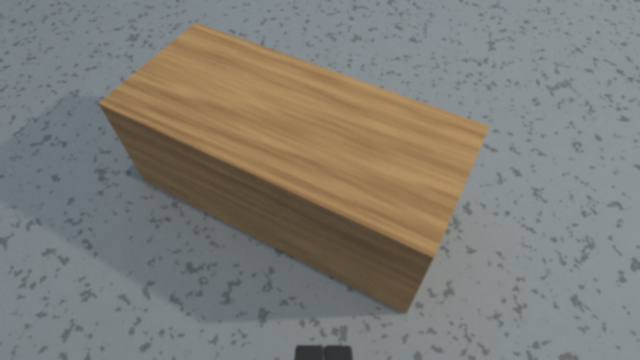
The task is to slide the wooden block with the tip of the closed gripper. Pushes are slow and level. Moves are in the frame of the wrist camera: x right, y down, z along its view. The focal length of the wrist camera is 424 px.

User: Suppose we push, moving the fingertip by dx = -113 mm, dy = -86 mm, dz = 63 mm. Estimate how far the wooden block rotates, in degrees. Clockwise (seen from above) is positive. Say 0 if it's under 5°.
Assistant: 0
